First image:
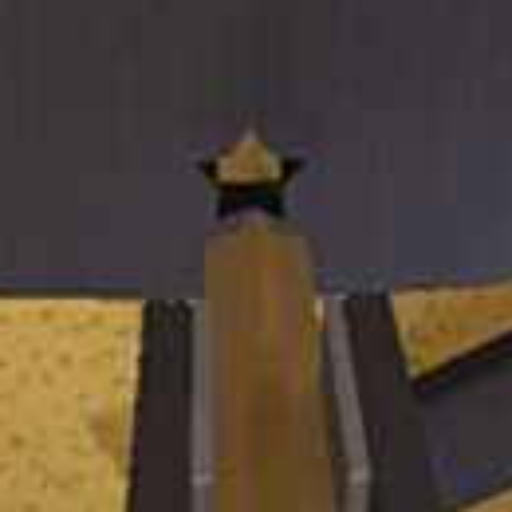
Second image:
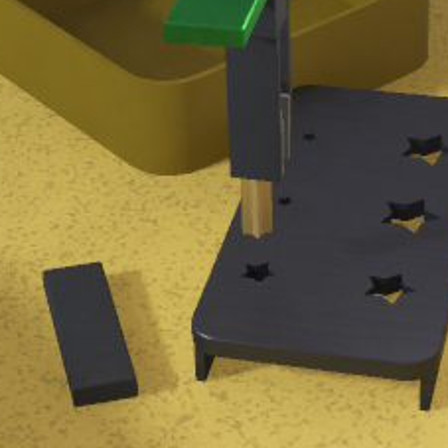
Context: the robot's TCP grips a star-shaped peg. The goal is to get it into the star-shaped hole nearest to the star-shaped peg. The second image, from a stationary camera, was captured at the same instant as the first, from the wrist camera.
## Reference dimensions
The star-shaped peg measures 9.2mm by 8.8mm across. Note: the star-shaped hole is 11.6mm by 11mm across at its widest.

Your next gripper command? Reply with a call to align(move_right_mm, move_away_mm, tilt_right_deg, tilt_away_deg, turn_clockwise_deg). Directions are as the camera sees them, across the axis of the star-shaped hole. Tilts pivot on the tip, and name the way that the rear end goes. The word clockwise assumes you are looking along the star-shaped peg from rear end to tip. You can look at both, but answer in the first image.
align(0.0, 0.1, 0, 0, 0)
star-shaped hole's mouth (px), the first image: x=250, y=179
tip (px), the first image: x=256, y=253
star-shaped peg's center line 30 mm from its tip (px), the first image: x=268, y=443
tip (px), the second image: x=257, y=230
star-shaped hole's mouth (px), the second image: x=258, y=272
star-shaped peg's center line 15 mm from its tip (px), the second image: x=255, y=189
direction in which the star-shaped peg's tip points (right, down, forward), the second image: [0.05, 0.84, 0.55]
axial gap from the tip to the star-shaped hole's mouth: 16 mm
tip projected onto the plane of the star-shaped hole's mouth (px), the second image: x=258, y=272
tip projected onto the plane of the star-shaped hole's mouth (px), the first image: x=250, y=178
